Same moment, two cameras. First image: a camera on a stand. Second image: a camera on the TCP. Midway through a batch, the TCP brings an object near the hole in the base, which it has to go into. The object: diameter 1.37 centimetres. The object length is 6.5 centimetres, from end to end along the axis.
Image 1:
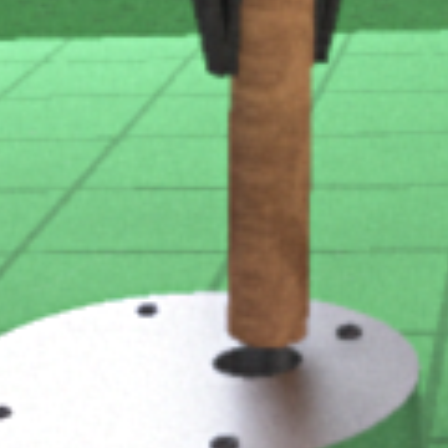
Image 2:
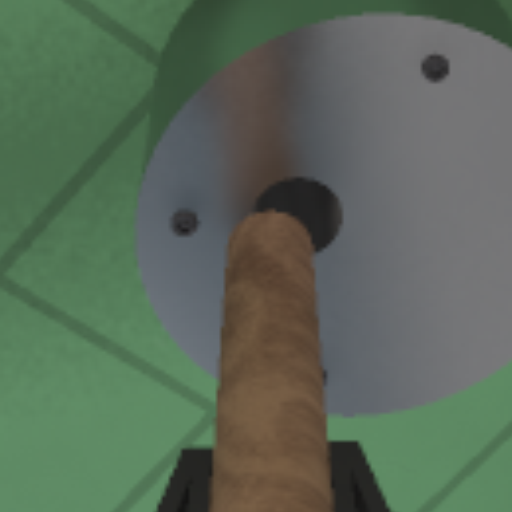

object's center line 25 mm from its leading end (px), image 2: (270, 348)
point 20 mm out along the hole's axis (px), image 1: (250, 241)
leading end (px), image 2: (269, 249)
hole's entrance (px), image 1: (256, 360)
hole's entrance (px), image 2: (296, 218)
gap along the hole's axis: 2.8 mm
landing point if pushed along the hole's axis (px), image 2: (268, 239)
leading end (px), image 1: (267, 331)
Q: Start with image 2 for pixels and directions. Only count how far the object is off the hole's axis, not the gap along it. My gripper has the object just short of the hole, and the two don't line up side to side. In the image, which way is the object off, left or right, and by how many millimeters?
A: Left, 4.8 mm
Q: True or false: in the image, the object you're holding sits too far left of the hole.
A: True
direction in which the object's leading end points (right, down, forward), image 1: [-0.01, 0.99, 0.12]
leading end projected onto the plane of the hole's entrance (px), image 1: (268, 347)
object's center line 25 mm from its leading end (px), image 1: (269, 185)
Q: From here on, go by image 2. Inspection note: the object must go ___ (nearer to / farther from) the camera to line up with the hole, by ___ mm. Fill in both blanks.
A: Nearer to, 3.3 mm
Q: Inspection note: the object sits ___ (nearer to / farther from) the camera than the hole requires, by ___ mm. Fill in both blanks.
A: Farther from, 3.3 mm
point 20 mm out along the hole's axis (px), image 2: (306, 296)
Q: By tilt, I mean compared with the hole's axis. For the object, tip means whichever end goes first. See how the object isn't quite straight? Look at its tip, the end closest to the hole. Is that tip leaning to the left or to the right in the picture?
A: Right
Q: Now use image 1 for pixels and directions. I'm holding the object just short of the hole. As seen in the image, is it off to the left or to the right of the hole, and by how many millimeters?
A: To the right, 2.0 mm
